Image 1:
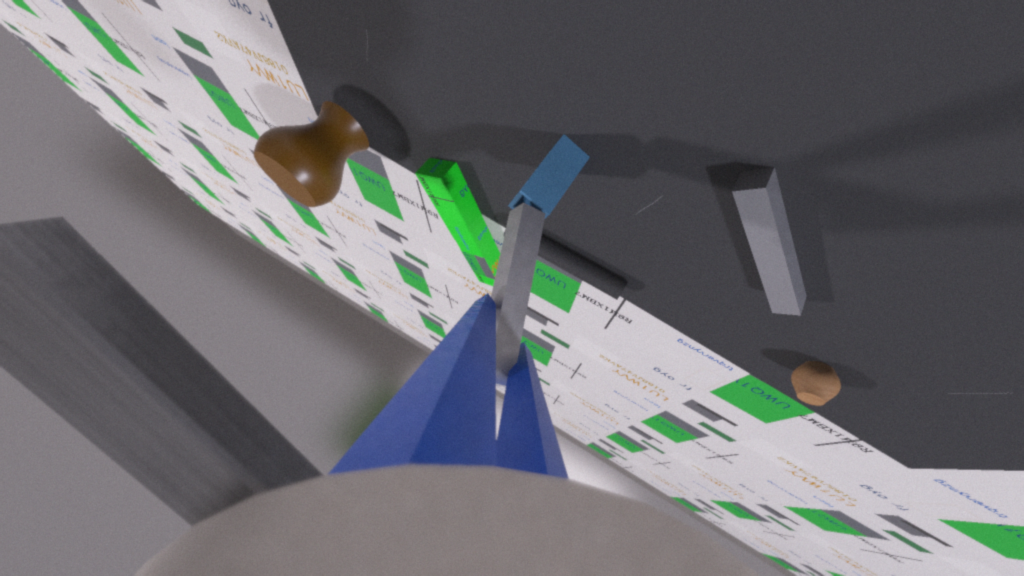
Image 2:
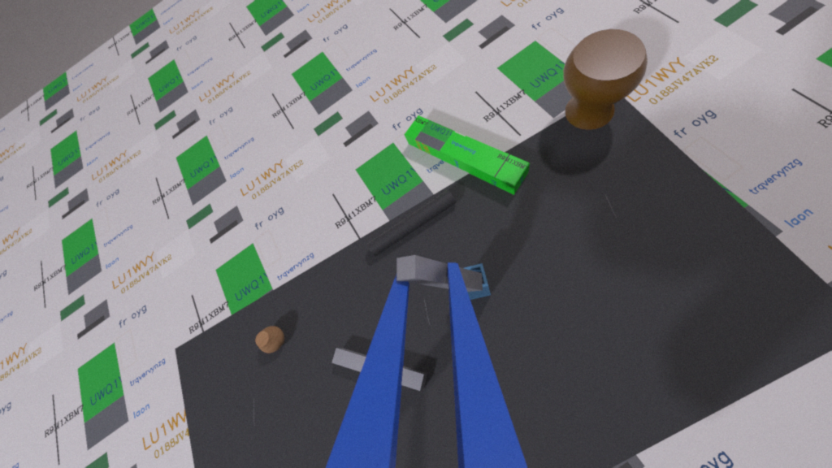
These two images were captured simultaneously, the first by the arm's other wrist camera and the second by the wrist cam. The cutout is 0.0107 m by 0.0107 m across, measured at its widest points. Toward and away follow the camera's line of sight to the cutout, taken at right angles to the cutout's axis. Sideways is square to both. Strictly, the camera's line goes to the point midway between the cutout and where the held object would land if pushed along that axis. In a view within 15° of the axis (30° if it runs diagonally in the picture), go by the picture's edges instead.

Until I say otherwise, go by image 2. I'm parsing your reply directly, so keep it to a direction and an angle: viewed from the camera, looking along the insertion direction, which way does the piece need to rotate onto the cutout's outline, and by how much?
counterclockwise 12°
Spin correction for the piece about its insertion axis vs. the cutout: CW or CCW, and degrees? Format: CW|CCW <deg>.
CCW 12
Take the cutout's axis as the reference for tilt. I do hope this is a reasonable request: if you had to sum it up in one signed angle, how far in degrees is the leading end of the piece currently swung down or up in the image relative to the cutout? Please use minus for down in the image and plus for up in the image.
+4°
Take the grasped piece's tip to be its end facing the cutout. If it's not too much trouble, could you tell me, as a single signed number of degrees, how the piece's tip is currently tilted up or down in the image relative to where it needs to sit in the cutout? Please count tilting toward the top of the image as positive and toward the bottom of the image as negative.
+4°
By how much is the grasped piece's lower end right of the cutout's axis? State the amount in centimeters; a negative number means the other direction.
0.1
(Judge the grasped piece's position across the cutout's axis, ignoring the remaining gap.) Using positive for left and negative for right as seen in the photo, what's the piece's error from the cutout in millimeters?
-1 mm
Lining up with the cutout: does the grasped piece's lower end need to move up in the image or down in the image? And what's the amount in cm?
Up, 0.4 cm
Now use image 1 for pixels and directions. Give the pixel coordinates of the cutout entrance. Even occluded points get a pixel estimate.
(528, 209)
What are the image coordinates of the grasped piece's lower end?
(527, 212)
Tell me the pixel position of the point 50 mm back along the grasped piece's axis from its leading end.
(501, 336)
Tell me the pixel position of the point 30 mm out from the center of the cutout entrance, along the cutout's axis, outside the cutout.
(487, 264)
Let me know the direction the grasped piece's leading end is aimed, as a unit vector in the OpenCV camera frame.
[0.19, -0.94, 0.29]
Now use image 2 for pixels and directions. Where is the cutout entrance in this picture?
(473, 277)
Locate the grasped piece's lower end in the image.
(474, 282)
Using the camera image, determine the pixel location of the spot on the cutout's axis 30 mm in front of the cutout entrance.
(468, 265)
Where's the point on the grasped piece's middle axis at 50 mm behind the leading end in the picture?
(427, 272)
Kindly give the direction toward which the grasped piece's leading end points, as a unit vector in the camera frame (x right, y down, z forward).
[0.58, 0.20, 0.79]
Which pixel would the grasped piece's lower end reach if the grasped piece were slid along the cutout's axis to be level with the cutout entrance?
(475, 283)
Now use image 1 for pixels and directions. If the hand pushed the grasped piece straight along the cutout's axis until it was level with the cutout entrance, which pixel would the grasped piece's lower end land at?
(532, 205)
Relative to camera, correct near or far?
Far
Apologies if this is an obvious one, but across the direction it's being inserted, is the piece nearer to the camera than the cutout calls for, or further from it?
nearer
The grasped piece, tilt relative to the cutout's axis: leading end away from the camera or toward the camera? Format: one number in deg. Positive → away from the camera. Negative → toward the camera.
-2
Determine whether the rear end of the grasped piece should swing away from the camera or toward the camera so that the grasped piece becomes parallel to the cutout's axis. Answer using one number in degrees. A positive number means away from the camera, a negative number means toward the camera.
-2
